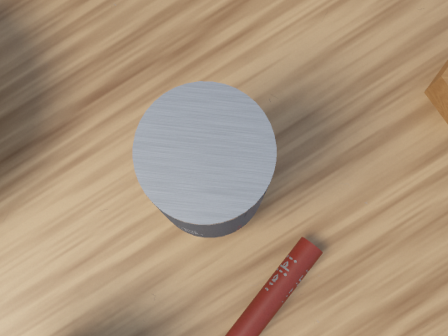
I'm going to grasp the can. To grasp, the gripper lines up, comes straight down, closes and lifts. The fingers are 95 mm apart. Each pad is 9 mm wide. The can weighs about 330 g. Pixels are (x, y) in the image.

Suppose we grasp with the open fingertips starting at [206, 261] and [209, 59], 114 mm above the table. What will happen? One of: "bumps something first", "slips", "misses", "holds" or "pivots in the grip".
holds
